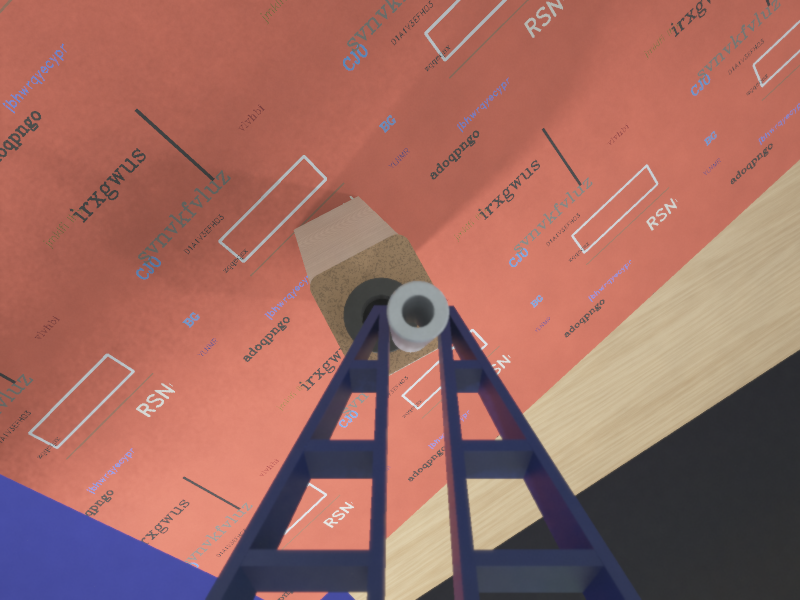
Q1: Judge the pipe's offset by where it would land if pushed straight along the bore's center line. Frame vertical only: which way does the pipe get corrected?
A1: Toward the top

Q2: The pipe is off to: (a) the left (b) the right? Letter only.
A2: b
